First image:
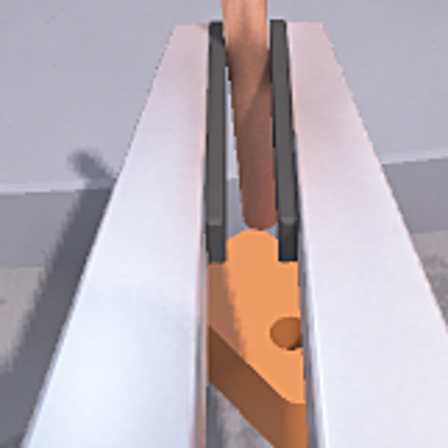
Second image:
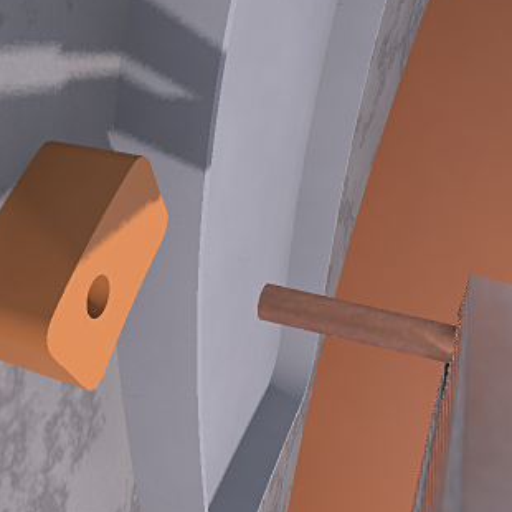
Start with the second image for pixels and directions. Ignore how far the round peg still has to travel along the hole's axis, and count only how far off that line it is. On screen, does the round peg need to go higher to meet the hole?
No
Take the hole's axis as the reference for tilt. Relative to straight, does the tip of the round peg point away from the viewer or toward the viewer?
away
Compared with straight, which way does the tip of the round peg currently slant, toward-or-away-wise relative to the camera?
Away from the camera
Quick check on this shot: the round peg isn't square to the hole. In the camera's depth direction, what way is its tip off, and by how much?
Away from the camera, 5°
